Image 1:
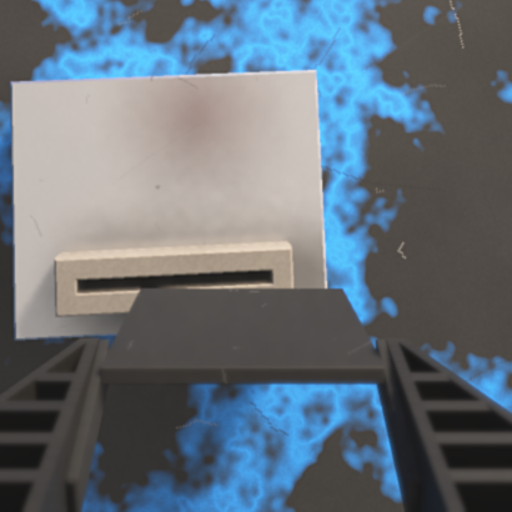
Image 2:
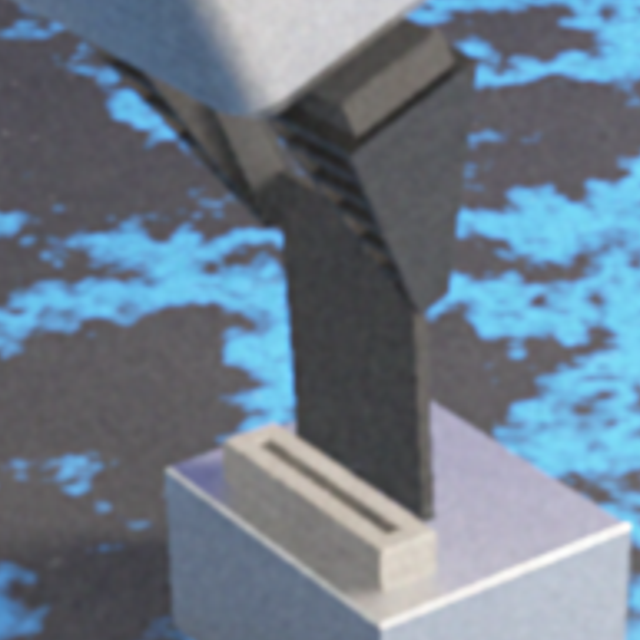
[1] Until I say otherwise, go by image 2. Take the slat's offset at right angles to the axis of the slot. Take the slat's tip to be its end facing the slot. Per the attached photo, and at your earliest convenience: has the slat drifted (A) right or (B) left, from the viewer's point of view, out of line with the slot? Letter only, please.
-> A
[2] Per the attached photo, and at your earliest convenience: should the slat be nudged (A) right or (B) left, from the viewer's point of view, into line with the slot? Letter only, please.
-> B
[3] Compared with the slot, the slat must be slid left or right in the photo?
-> Left
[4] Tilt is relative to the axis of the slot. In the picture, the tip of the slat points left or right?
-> right
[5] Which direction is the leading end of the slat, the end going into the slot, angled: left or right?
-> right
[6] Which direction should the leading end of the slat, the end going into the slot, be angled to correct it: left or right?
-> left
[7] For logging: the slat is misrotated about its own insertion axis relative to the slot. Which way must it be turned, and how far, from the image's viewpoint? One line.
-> counterclockwise 2 degrees
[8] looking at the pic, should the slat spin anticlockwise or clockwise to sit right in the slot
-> anticlockwise
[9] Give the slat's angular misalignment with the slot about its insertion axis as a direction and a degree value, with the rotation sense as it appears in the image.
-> clockwise 2 deg
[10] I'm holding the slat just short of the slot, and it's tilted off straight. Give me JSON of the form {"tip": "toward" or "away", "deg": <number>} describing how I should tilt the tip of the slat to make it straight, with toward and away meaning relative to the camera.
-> {"tip": "away", "deg": 2}
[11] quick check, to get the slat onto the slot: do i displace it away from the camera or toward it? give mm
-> away from the camera, 11.1 mm
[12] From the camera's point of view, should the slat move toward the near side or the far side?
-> Toward the far side.
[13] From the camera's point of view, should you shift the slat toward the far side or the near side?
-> The far side
